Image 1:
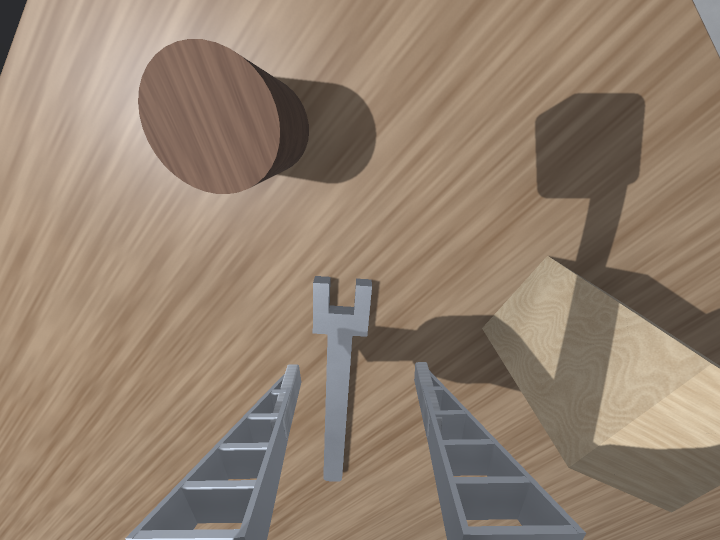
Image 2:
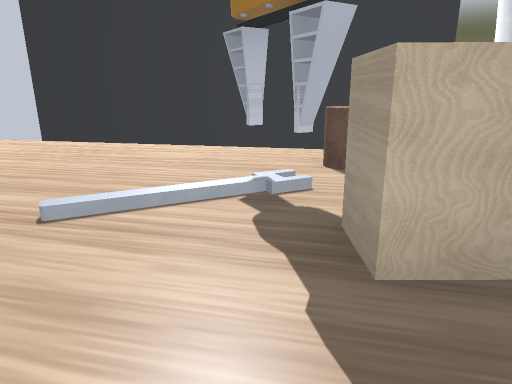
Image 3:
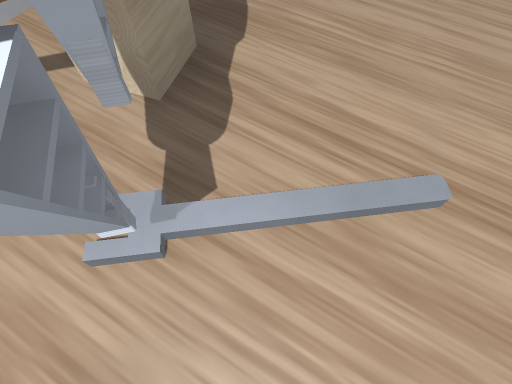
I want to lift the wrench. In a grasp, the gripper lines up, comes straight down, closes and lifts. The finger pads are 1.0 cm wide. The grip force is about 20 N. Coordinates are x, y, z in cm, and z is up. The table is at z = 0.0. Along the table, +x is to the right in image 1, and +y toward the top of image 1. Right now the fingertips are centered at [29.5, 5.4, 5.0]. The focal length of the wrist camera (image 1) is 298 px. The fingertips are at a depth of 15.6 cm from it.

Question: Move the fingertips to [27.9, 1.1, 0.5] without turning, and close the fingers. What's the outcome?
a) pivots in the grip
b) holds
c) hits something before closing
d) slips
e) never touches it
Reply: b

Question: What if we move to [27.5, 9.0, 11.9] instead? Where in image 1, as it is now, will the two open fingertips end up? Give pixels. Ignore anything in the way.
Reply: [164, 461] and [389, 458]

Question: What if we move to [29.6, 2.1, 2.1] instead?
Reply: [313, 379] and [404, 378]

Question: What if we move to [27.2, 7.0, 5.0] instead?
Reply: [250, 348] and [369, 346]

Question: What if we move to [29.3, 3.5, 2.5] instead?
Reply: [306, 367] and [401, 365]

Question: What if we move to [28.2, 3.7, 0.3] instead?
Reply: [295, 343] and [381, 341]

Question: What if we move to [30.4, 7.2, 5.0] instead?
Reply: [314, 346] and [434, 344]

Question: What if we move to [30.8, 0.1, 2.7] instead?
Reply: [331, 408] and [421, 407]
